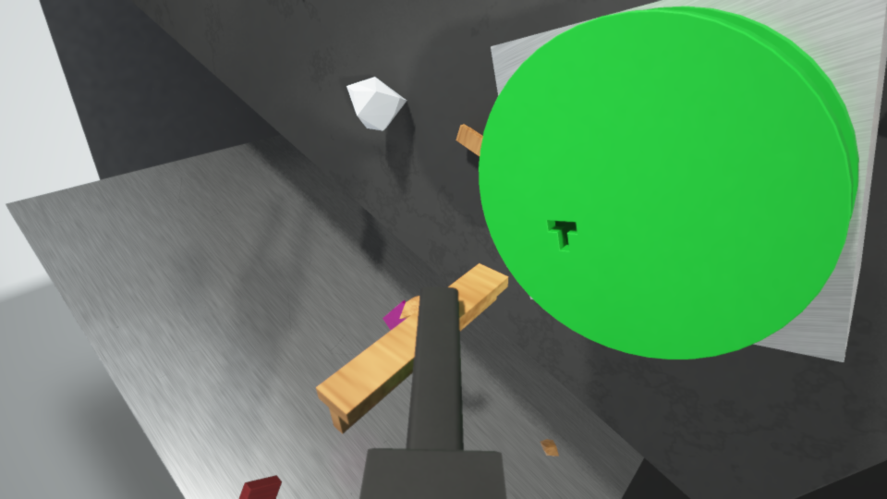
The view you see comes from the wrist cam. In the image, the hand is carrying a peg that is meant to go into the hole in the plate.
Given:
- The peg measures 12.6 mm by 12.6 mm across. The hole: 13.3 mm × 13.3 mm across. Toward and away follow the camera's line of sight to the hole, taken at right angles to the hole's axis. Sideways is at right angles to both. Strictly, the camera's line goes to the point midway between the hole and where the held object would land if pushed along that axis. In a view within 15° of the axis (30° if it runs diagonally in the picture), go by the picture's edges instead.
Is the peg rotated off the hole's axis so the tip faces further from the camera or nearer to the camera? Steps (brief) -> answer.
If it were straight, the peg would be seen about 47° from end-on
It's seen about 49° from end-on
Its tail end leans 49 - 47 = 2° further from the camera, so its tip points nearer to the camera
Final answer: Nearer

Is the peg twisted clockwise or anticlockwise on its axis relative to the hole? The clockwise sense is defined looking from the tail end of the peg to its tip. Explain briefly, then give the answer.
Across its tip, its midline runs from (478, 277) to (507, 291)
Matched to the hole, that would run from (479, 281) to (507, 286)
So it's rolled about 17° clockwise
Final answer: Clockwise

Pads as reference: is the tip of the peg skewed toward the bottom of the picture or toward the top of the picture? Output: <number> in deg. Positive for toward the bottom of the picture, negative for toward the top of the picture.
-4

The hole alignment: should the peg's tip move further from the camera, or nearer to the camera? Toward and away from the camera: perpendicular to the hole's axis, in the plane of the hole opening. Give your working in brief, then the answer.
Tip at (492, 284), hole at (562, 236)
Gap along the axis ≈ 44.3 mm
Pushed straight in, it lands at (554, 238)
Its miss has a component of 7.4 px further from the camera
Scale that way ≈ 1.93 px/mm
Offset = 7.4 / 1.93 = 3.8 mm
Final answer: Nearer
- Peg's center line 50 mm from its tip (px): (392, 367)
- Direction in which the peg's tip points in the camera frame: [0.65, -0.44, 0.62]
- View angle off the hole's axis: 37°
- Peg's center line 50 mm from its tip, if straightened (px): (390, 359)
